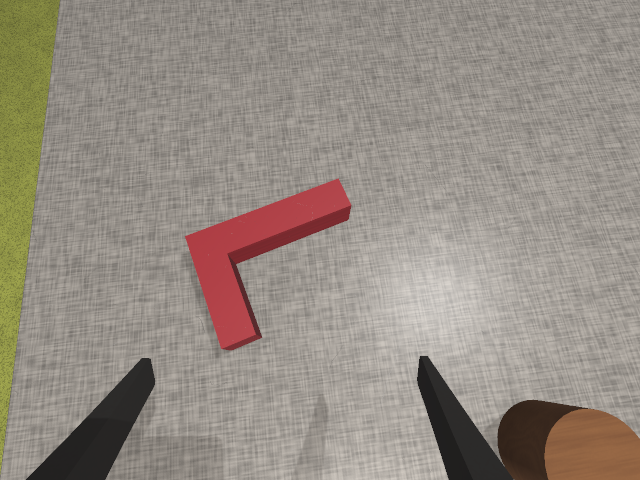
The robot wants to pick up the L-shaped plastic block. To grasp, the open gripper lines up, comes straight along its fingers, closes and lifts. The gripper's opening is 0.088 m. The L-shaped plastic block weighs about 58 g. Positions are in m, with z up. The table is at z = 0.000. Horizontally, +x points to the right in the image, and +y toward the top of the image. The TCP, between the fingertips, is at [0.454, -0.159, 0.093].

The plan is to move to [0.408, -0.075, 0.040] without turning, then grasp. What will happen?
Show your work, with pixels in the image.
Open fingertips: [129, 203] and [293, 202]
Their height above the table: 0.040 m
Way in: clear.
Between the pads: nothing. They close 0.016 m short of it.
Answer: The fingers miss it, and close on air.
